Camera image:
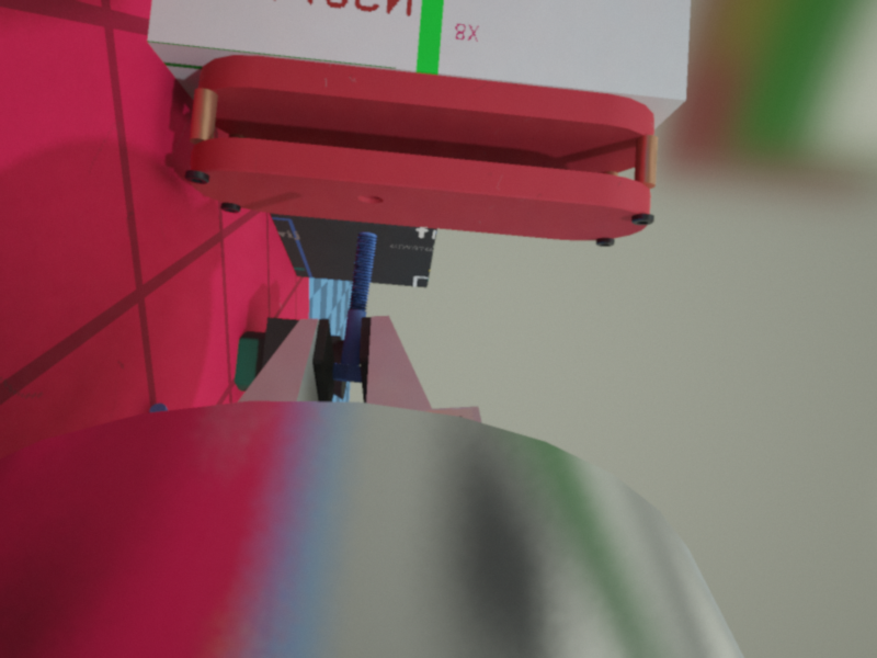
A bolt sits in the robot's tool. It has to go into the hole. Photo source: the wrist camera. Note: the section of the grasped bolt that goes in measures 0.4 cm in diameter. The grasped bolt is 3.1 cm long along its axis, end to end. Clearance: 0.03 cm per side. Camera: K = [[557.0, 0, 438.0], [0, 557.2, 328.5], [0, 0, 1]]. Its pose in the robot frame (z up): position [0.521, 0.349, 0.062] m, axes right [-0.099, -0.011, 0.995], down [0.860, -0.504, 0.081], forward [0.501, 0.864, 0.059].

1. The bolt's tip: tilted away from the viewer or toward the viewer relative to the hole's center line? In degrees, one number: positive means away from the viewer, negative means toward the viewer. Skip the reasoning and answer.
0

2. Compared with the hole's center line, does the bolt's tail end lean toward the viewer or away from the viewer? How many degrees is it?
0 degrees

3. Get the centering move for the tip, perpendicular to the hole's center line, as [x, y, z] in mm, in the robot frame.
[11.4, 16.9, -1.7]

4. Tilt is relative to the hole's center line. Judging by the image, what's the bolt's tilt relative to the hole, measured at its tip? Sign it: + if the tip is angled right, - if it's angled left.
3°

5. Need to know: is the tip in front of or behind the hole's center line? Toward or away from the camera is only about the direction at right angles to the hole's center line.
In front

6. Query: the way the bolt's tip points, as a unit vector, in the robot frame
[-0.83, 0.56, 0.04]

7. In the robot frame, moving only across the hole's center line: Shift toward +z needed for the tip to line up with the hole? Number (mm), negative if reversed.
-1.7

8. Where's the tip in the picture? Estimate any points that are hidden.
(367, 234)

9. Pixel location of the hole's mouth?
(370, 199)

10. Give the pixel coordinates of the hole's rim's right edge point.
(380, 200)

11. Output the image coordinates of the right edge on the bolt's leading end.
(377, 236)

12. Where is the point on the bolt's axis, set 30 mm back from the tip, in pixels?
(348, 378)

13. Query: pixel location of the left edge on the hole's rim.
(361, 198)

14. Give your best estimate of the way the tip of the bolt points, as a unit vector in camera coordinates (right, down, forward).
[0.12, -0.99, 0.07]

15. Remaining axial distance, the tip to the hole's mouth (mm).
13.5 mm

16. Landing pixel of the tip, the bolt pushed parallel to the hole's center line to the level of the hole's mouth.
(373, 171)
